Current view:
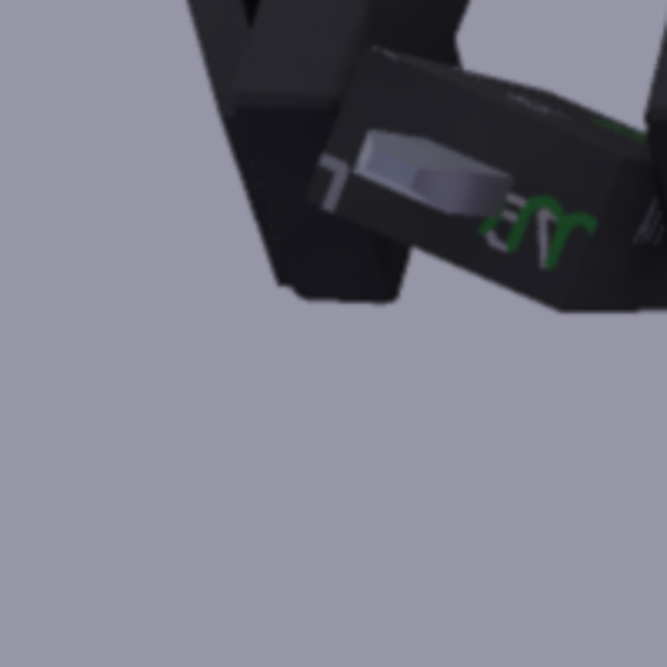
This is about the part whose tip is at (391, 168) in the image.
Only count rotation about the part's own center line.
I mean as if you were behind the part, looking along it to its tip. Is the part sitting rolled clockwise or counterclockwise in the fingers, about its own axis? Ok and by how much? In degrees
counterclockwise, 20°
